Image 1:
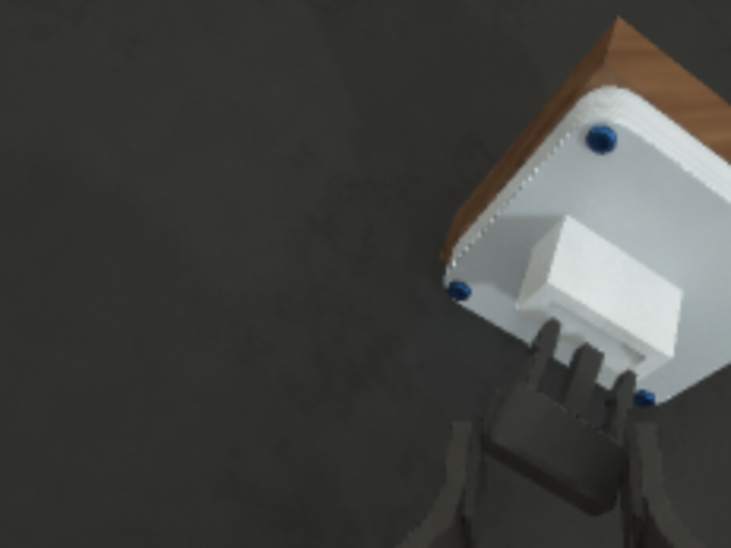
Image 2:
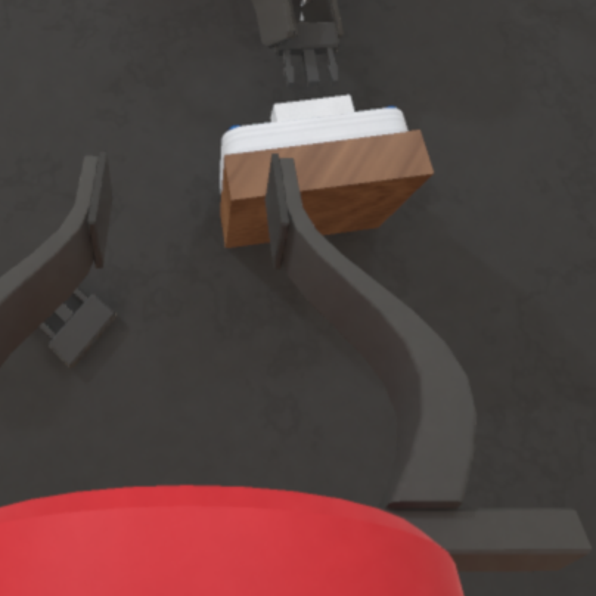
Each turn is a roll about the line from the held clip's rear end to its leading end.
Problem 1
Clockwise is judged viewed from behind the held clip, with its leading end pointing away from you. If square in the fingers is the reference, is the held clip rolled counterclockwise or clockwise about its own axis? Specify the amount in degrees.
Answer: clockwise, 33°
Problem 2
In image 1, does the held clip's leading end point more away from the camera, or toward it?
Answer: away
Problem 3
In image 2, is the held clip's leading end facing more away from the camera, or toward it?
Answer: toward
